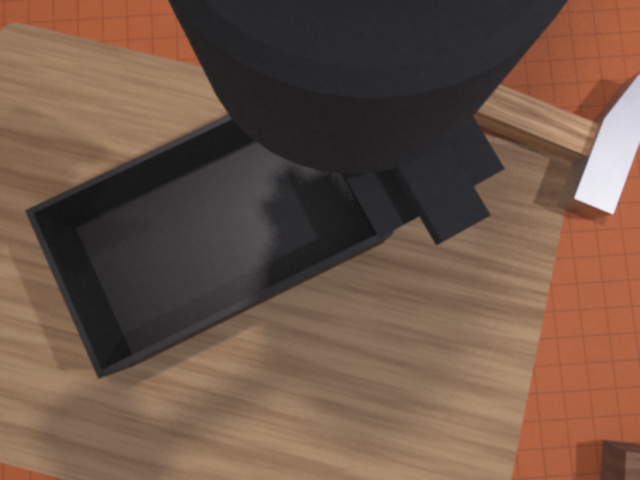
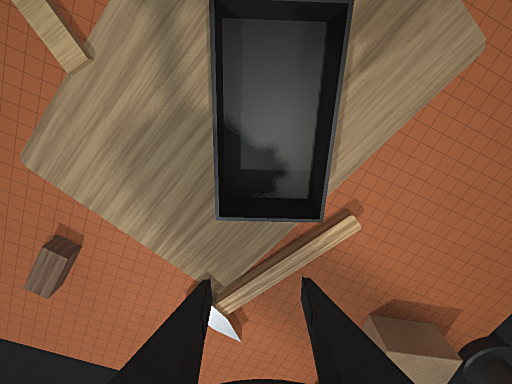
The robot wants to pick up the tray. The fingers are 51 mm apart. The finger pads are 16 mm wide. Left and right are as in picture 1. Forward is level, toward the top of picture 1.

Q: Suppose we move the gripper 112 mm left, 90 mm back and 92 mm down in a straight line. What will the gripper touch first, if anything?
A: Nothing
